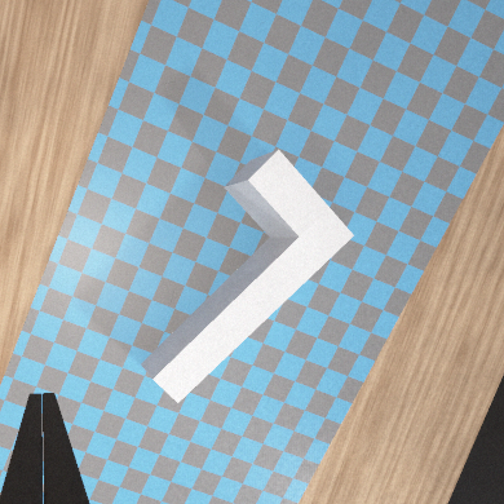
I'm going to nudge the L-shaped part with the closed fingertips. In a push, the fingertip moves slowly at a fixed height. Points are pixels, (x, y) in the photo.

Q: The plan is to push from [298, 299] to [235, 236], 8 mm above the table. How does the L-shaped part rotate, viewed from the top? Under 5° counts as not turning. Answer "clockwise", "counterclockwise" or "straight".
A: counterclockwise
